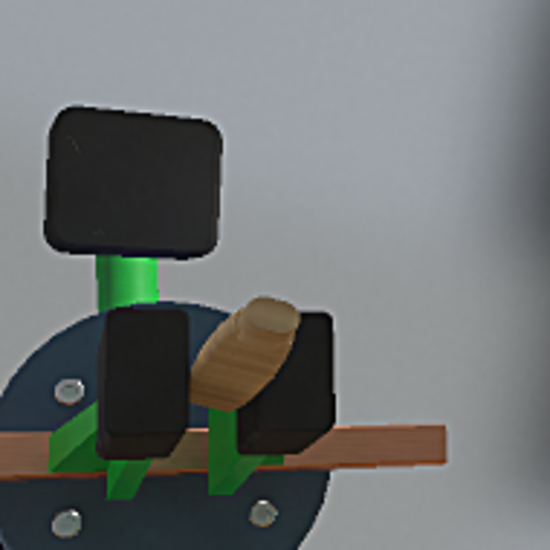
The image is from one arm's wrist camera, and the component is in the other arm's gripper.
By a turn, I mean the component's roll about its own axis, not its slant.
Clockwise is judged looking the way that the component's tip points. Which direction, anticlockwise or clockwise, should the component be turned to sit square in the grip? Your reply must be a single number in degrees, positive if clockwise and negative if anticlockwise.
15
